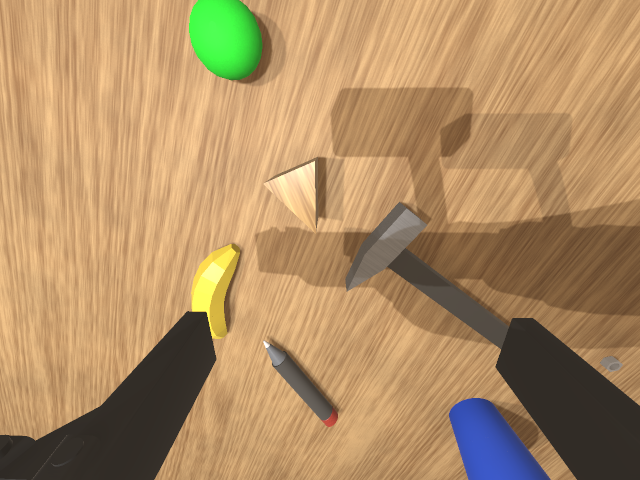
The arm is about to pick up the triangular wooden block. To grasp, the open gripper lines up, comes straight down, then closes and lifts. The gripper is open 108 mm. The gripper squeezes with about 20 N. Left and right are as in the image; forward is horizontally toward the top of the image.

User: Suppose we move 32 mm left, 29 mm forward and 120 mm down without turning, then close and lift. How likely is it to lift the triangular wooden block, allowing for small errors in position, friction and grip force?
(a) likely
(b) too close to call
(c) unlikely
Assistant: a

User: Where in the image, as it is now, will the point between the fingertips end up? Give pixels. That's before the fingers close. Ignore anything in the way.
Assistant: (300, 194)

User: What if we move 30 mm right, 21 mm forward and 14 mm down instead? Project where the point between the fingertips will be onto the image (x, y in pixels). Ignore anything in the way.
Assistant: (430, 273)

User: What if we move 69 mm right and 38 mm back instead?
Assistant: (515, 414)

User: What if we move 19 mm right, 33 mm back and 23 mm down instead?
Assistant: (384, 357)

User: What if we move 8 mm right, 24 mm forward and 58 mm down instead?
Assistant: (361, 228)

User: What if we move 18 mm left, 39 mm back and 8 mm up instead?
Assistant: (307, 428)

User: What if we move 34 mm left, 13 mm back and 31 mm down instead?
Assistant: (280, 312)

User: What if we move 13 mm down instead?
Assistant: (351, 317)

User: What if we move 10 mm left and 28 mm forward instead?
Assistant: (327, 273)
